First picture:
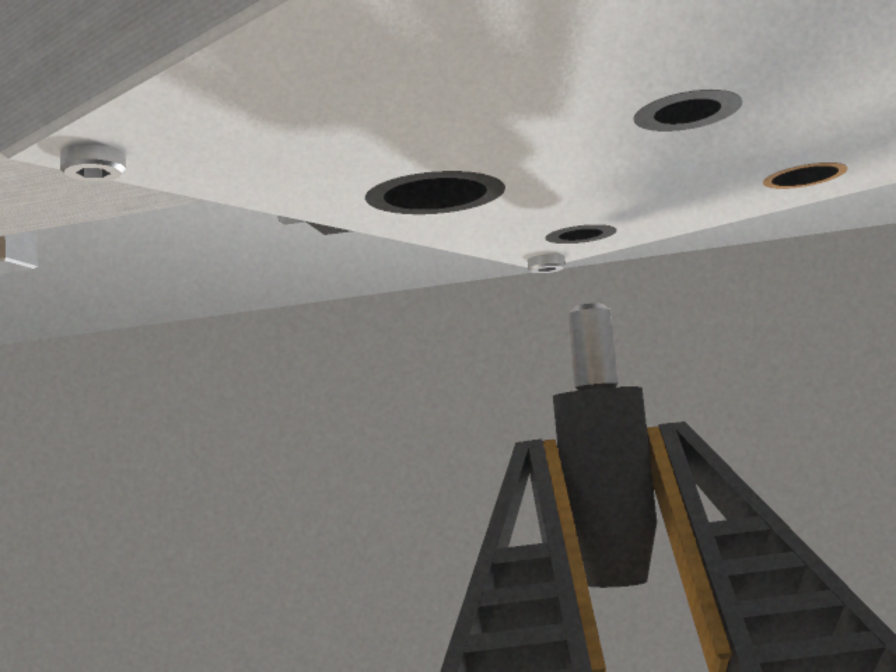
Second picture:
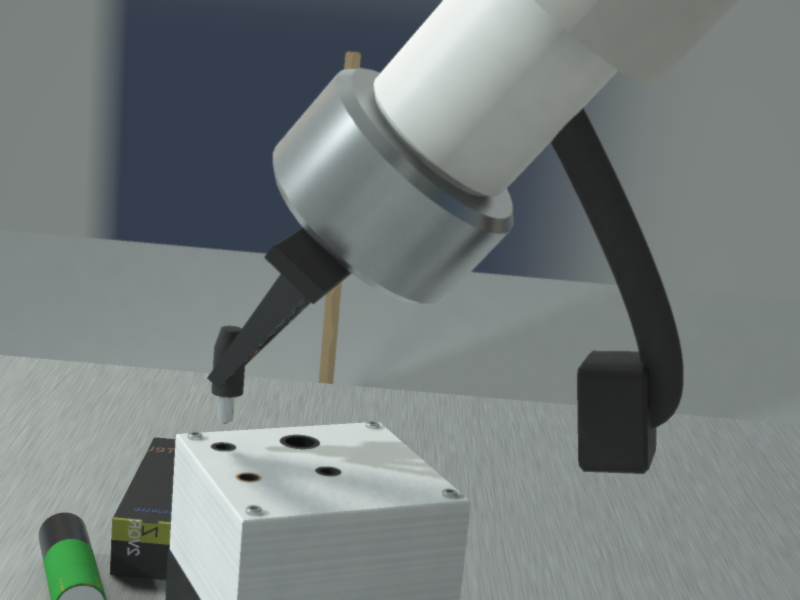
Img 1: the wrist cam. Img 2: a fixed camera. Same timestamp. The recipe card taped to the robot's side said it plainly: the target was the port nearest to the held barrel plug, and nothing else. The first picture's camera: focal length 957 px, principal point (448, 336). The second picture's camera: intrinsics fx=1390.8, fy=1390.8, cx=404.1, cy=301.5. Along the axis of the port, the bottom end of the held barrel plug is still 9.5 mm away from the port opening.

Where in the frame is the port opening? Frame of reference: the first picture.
(580, 234)

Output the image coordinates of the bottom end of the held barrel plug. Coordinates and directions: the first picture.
(588, 306)

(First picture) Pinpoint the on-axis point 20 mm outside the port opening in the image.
(596, 388)

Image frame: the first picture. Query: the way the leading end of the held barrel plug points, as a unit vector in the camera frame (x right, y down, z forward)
[-0.08, -0.99, 0.15]

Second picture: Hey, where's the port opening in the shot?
(223, 446)

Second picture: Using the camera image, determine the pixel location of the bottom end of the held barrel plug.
(225, 421)

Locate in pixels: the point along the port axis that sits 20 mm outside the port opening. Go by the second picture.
(226, 393)

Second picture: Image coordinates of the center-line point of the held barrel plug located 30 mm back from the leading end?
(230, 340)

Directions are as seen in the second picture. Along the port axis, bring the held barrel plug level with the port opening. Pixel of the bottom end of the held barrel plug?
(223, 447)

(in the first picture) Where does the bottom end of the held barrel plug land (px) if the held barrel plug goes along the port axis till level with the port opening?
(580, 234)

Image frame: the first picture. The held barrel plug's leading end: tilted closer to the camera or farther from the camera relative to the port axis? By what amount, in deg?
0°

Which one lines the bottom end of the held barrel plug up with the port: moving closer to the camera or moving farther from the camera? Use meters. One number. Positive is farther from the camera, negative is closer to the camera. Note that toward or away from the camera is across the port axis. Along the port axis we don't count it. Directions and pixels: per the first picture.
+0.0001
